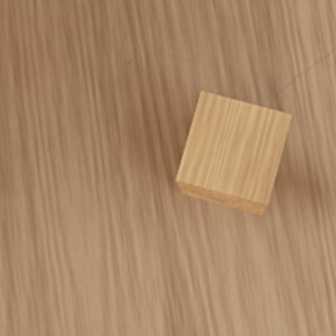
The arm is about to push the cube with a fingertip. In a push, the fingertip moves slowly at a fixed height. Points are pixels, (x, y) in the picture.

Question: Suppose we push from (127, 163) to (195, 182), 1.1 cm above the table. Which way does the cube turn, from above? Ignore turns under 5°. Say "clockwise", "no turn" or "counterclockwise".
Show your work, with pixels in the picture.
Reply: In the picture, it goes mostly right.
The center of mass is at (233, 157).
The push's line passes below the center of mass.
Pushing right, below the center of mass, turns it counterclockwise.
Answer: counterclockwise
